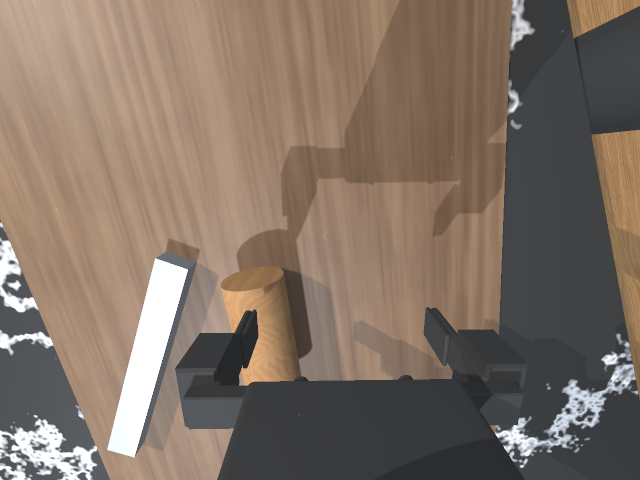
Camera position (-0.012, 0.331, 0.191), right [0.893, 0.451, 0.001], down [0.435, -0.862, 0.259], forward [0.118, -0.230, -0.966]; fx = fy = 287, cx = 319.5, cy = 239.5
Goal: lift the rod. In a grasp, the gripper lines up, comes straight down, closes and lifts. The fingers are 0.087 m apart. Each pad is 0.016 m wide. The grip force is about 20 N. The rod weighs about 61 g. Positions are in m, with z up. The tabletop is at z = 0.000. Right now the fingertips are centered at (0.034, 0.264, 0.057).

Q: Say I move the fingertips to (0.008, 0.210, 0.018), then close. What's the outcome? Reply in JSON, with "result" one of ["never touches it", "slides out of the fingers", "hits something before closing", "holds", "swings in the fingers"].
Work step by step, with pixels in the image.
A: Open fingertips: (202, 340) and (329, 338)
Their height above the table: 0.018 m
Way in: clear.
The fingers overlap it by 0.021 m from their tips.
Width at the pads: 0.041 m
Once gripped, the pads press on it about 5° from head-on.
Weight: about 61 g
Center of mass: (264, 334), 0.005 m horizontally from the middle of where it's gripped
The pads can hold that.
Answer: {"result": "holds"}

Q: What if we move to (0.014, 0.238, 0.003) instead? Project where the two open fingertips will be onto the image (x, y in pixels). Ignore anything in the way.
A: (232, 300) and (354, 298)

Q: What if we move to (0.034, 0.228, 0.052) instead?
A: (233, 369) and (387, 367)

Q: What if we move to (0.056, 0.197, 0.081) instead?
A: (235, 471) and (407, 469)
